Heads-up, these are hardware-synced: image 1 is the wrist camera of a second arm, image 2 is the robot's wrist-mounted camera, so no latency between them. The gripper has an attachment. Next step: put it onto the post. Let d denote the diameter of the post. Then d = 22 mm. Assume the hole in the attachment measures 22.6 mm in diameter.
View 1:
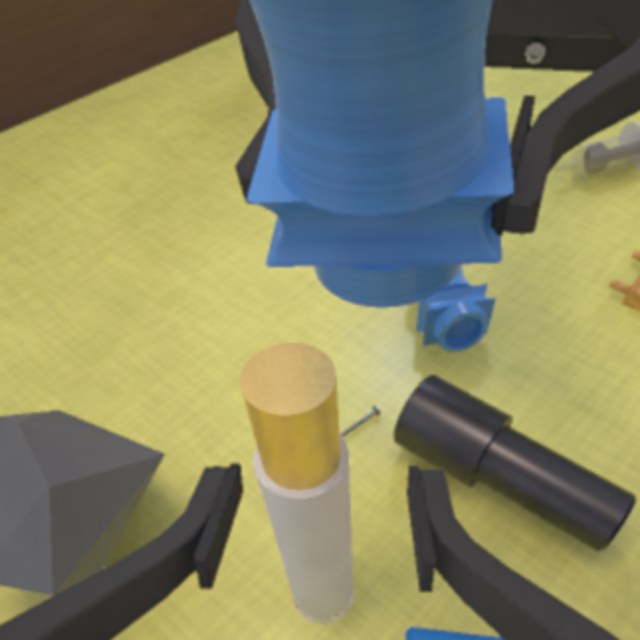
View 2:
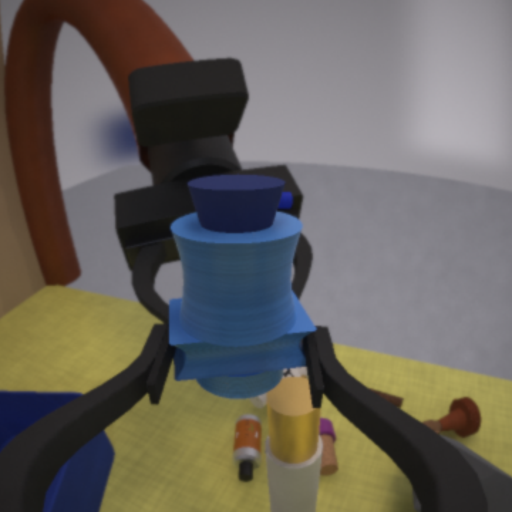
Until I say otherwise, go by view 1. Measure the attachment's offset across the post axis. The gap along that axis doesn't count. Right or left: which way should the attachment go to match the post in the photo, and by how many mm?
Left, 22.2 mm
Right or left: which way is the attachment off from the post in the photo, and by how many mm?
Right, 22.2 mm
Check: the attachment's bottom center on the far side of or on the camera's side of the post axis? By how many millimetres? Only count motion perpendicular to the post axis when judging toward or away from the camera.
6.0 mm to the far side
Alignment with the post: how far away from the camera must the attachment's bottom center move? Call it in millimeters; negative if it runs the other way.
-6.0
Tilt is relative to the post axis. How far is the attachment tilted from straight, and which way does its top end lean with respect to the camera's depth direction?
2 degrees, top end toward the camera
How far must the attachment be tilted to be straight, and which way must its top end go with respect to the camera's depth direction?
2 degrees, top end away from the camera
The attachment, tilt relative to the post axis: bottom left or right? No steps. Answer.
right
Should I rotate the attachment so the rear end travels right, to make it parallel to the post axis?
yes
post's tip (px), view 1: (288, 377)
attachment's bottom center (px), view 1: (387, 255)
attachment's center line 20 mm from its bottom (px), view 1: (381, 152)
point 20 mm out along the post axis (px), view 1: (276, 307)
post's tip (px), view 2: (294, 395)
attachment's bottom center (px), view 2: (238, 369)
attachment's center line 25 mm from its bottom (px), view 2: (237, 300)
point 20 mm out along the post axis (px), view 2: (293, 356)
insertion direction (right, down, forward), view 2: [0.05, 0.81, 0.58]
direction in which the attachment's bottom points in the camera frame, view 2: [-0.02, 0.85, 0.53]
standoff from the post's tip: 26.5 mm
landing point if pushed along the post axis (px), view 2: (245, 422)
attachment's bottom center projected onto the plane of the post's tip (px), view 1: (383, 353)
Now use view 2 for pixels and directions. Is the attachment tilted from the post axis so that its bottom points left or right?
left
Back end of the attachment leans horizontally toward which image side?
Right
